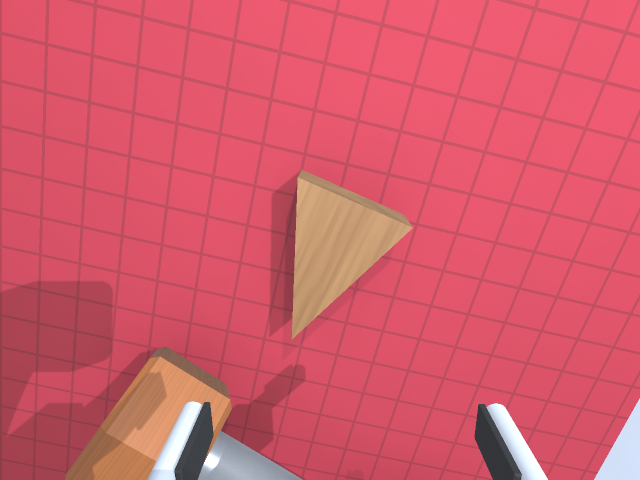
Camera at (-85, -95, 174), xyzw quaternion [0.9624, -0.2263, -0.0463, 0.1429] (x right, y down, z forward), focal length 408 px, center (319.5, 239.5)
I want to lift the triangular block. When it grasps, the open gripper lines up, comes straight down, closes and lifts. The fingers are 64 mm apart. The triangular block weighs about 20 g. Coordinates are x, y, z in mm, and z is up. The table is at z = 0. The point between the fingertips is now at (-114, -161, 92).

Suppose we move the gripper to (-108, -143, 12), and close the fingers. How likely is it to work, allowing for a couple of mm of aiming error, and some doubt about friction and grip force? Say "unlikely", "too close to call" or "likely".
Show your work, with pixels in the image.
Open fingertips: (254, 247) and (408, 246)
Their height above the table: 12 mm
Way in: clear.
The fingers overlap it by 10 mm from their tips.
Width at the pads: 34 mm
Once gripped, the pads press on it about 20° from head-on.
Weight: about 20 g
Center of mass: (332, 243), 4 mm horizontally from the middle of where it's gripped
The pads can hold that.
Answer: likely

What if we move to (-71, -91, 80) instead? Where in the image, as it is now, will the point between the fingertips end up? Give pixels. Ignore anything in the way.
(379, 63)

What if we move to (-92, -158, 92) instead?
(420, 379)

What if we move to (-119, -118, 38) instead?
(270, 221)
